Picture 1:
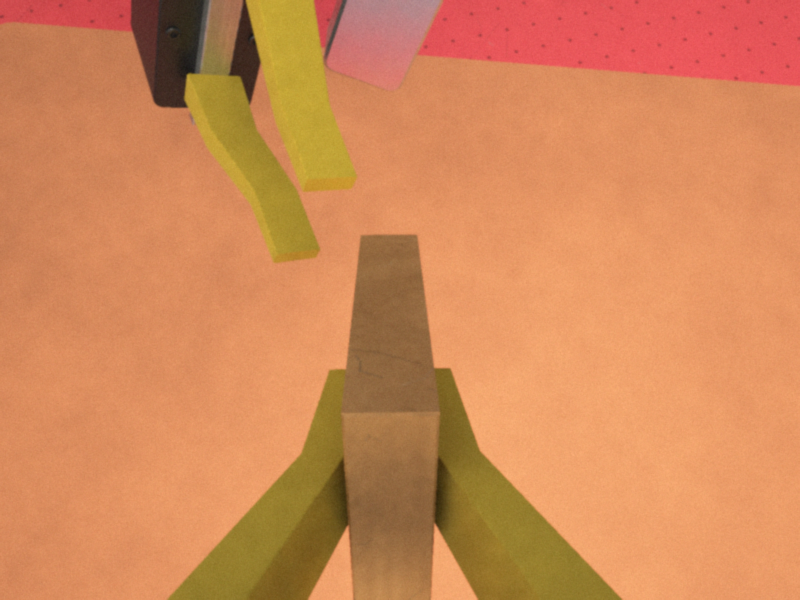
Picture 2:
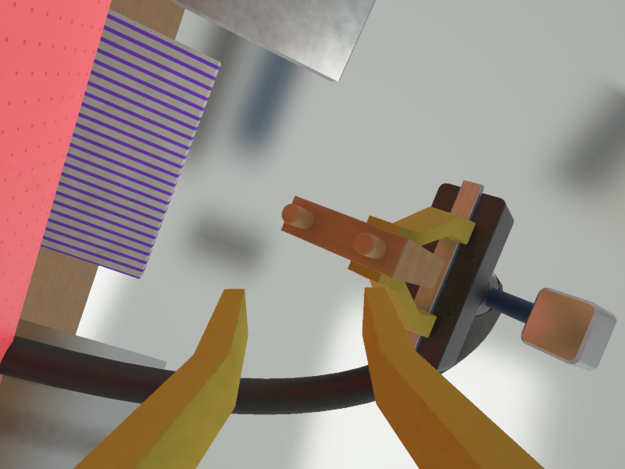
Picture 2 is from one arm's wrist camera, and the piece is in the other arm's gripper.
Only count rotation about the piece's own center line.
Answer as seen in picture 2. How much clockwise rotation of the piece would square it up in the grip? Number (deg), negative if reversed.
0.0

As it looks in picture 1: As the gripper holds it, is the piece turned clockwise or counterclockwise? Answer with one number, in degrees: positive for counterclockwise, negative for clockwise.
0.0
